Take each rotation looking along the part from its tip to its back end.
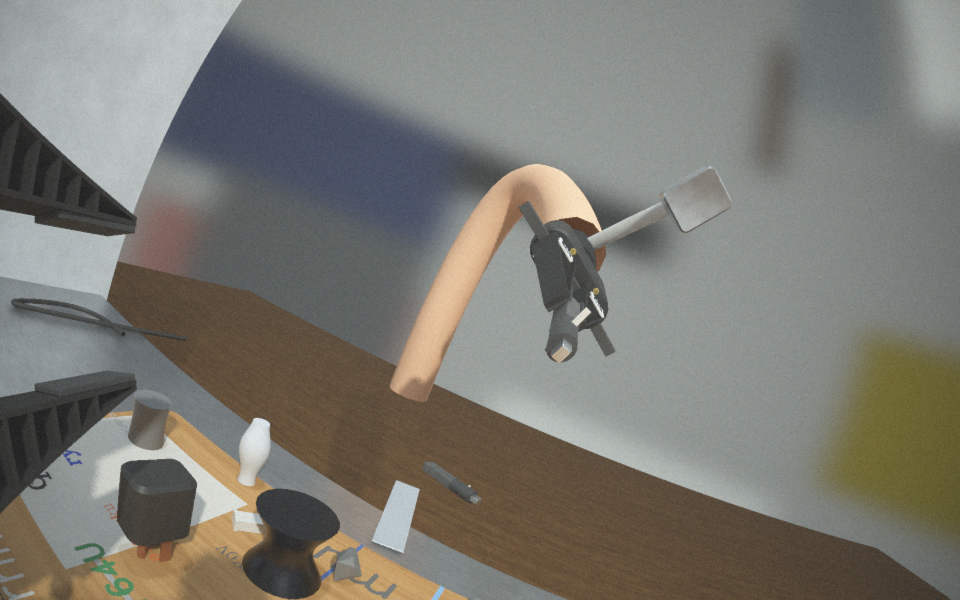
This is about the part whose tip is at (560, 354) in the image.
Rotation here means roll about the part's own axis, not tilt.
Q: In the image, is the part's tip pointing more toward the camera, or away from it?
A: toward
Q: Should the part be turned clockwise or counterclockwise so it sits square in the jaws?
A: clockwise
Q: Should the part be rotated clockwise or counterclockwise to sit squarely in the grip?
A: clockwise
